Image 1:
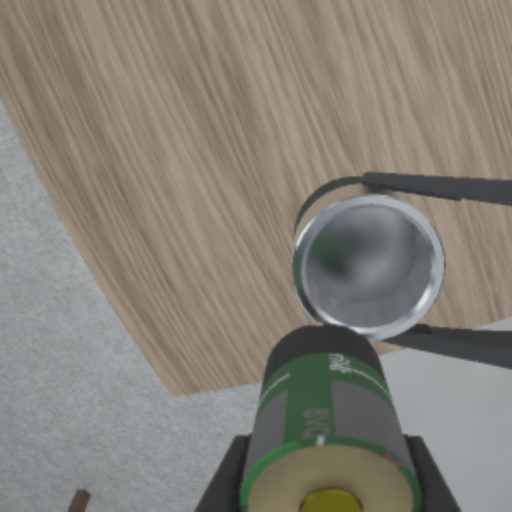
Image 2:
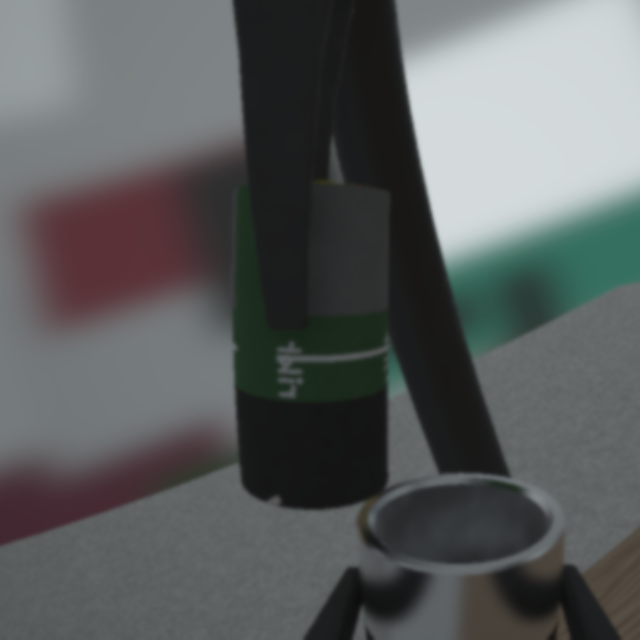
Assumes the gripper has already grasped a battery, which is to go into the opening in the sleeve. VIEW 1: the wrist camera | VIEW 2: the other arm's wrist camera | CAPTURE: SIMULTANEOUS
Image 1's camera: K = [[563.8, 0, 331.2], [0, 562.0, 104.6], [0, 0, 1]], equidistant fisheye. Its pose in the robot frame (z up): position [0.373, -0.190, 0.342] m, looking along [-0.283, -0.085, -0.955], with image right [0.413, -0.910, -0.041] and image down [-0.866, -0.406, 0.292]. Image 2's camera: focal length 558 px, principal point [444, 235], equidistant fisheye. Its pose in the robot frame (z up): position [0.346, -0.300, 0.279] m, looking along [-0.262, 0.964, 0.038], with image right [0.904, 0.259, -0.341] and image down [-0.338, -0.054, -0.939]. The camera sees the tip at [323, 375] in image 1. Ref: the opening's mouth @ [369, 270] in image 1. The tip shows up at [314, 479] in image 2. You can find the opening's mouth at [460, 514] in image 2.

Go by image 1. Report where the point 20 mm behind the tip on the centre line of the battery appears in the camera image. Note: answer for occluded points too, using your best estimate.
[325, 416]
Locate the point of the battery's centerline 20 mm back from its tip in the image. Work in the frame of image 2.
[310, 370]
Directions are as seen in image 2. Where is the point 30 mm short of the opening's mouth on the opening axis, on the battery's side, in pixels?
[459, 337]
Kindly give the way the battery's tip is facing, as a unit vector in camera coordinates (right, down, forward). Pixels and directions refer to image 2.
[-0.01, 1.00, -0.02]
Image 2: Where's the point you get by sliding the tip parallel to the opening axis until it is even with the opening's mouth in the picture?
[316, 494]
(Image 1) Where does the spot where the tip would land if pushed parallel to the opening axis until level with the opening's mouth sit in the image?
[323, 369]
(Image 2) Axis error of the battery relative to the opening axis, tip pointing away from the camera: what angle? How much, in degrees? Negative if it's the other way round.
-1
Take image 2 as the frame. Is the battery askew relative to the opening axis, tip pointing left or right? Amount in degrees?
left, 2°
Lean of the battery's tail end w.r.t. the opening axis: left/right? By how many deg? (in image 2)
right, 2°
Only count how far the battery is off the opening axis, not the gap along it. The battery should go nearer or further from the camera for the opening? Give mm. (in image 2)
Nearer, 9.6 mm.
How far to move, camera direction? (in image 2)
9.6 mm toward the camera.
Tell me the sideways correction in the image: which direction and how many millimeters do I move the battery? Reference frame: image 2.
Right, 24.2 mm
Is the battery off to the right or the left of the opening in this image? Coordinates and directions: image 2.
The left
